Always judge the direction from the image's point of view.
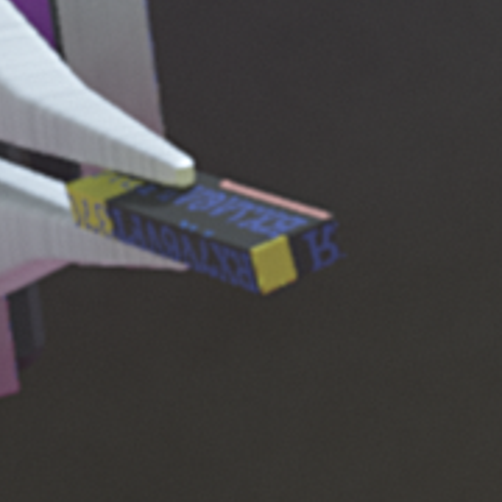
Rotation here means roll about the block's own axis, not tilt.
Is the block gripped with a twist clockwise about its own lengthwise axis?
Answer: No
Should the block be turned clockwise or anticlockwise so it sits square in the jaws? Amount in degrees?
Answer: Clockwise, 10.1°
